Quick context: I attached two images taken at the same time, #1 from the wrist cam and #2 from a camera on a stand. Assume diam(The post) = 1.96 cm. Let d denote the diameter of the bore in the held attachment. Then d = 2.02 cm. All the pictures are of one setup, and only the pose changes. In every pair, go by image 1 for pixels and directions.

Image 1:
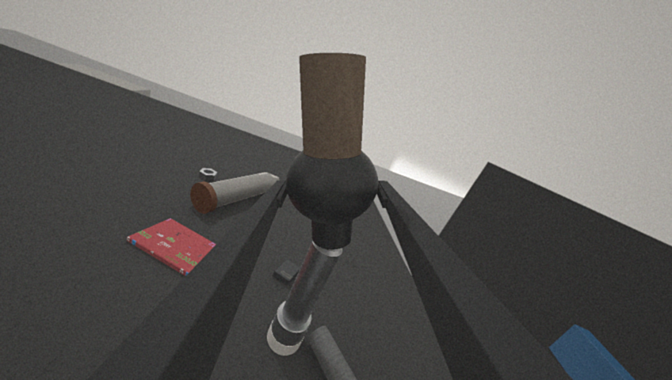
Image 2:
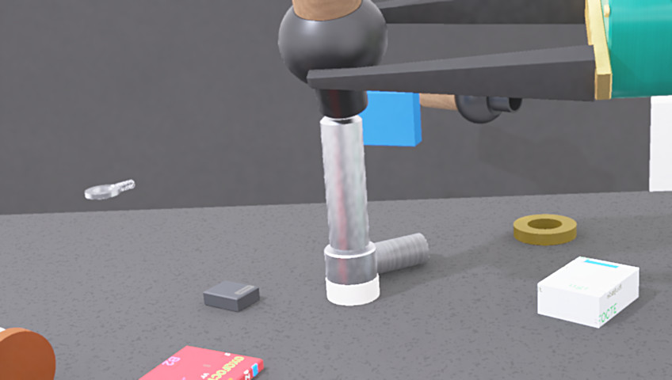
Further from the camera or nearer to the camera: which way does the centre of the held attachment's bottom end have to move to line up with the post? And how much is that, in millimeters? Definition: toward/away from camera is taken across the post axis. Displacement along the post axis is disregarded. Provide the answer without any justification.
1.7 mm further
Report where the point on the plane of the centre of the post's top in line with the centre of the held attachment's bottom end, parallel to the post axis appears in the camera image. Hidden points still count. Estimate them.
(328, 244)
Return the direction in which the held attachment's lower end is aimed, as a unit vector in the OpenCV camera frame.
[-0.01, 0.93, 0.38]

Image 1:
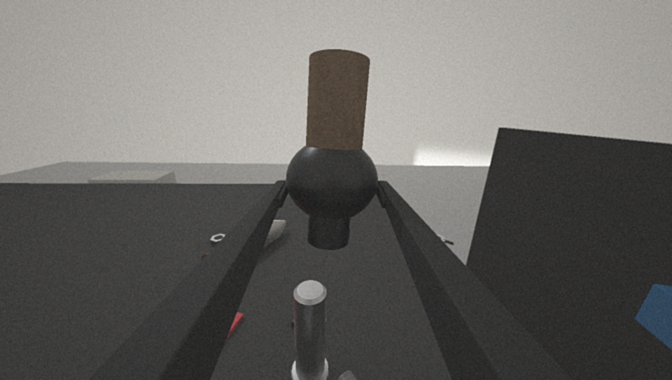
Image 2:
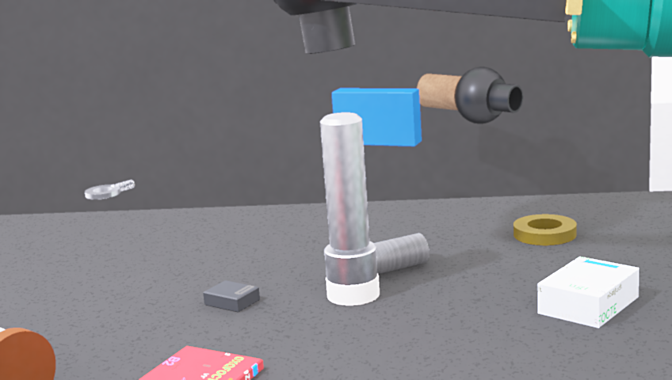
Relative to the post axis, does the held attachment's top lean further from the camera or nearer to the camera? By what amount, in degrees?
6.0° further
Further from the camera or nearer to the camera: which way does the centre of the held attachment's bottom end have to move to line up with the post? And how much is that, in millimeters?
4.2 mm nearer
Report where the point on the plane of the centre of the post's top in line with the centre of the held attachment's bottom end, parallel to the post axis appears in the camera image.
(327, 284)
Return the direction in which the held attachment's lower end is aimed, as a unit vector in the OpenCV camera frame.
[-0.06, 0.98, 0.20]

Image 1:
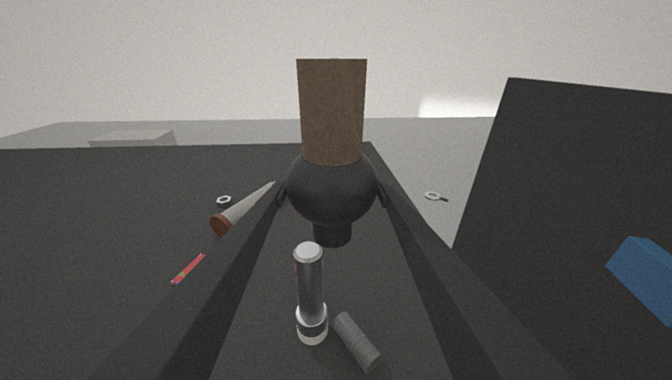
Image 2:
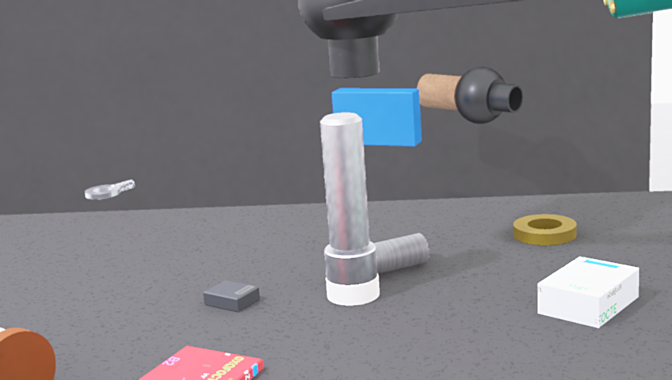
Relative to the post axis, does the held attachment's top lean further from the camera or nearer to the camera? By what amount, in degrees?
0.0°
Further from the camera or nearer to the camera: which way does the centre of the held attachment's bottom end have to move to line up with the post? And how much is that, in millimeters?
6.4 mm further
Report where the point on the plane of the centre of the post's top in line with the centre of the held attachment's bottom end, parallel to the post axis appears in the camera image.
(332, 255)
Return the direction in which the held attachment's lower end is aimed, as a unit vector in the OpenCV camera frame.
[0.00, 0.88, 0.48]

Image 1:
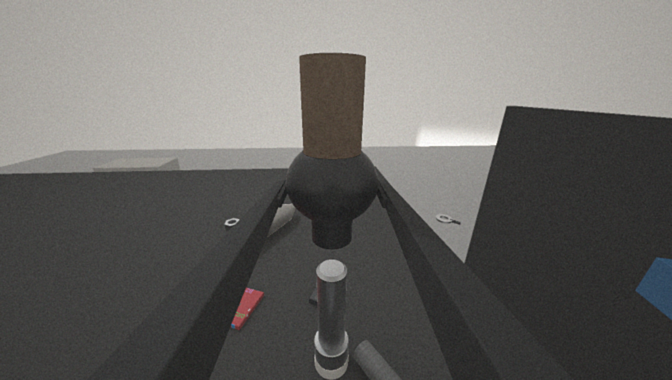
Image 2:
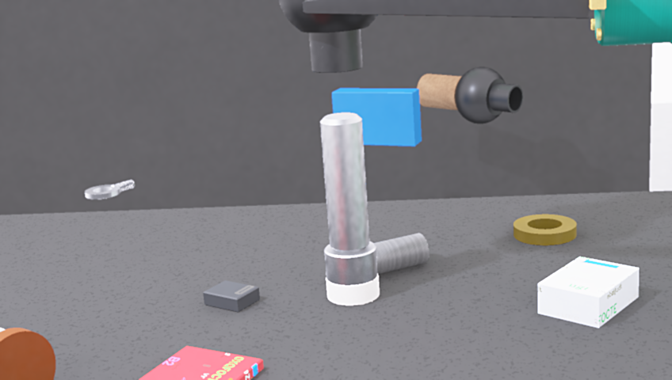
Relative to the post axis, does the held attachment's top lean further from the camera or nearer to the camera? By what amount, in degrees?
0.0°
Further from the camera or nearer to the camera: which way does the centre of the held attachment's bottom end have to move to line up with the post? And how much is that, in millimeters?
0.0 mm
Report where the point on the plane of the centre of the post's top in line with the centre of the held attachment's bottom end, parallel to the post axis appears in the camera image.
(331, 267)
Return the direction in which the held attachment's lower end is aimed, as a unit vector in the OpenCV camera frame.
[-0.01, 0.93, 0.38]
